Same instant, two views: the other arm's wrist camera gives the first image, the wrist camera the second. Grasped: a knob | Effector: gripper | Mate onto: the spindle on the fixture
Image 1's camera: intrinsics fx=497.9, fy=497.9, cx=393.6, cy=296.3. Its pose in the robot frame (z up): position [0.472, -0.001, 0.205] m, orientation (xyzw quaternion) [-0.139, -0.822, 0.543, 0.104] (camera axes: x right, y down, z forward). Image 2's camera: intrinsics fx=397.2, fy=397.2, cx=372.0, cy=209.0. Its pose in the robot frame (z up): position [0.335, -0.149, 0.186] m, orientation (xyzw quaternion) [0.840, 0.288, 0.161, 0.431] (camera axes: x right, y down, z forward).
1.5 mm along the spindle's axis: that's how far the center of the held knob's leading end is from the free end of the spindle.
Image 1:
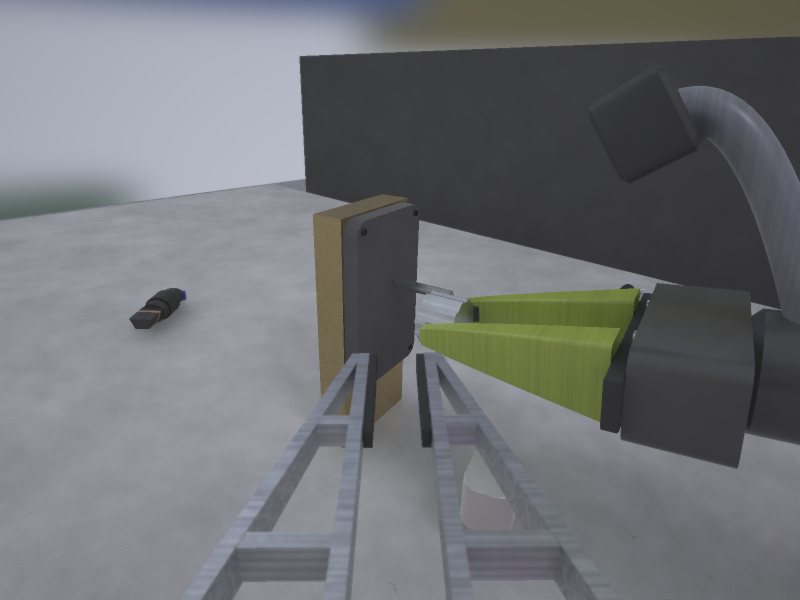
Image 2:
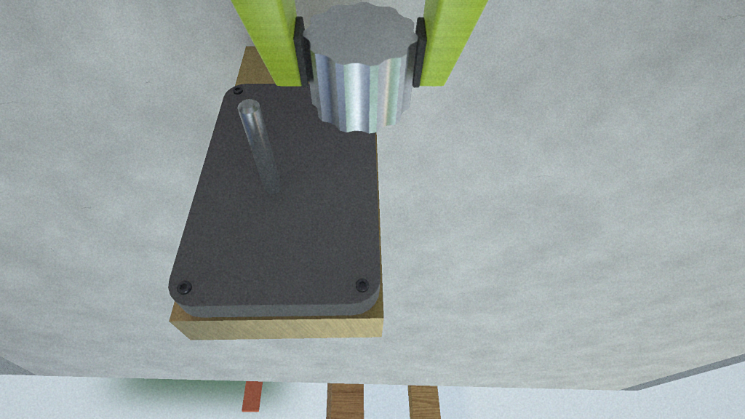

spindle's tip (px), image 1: (452, 296)
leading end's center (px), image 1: (427, 316)
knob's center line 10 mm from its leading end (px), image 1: (445, 321)
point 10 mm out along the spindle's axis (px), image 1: (469, 300)
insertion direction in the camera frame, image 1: [-0.84, -0.22, 0.49]
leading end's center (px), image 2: (361, 99)
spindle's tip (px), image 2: (247, 103)
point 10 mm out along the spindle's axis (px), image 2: (238, 71)
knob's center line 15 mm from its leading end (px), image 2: (360, 48)
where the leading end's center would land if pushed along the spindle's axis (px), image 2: (361, 103)
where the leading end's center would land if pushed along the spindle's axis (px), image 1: (424, 315)
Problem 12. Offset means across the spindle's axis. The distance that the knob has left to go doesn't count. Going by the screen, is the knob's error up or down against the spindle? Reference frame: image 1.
The error is down on the screen.
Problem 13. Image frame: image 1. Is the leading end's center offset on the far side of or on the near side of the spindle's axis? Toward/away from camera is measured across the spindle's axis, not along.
near side
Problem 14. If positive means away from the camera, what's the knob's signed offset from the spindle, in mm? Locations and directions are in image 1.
-27.5 mm
